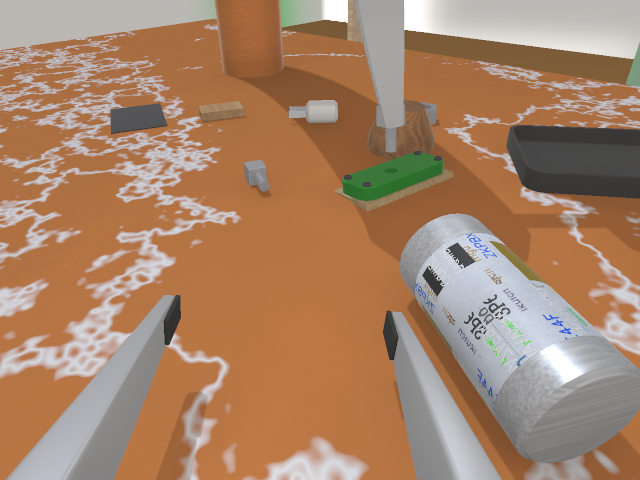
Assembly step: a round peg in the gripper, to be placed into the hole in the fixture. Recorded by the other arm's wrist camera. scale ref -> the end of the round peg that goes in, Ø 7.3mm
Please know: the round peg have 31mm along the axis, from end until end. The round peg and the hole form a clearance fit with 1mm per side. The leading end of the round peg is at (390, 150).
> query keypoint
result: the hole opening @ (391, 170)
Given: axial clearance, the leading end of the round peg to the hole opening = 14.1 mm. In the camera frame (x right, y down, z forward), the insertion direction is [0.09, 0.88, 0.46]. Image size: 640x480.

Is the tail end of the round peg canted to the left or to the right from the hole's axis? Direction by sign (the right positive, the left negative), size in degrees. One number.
1
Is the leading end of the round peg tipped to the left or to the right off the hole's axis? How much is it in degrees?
1° left
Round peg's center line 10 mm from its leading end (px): (390, 136)
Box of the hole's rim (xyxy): [384, 168, 397, 173]
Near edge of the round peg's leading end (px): (390, 152)
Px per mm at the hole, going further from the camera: 0.5
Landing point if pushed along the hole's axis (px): (391, 170)
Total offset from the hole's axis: 0.0 mm
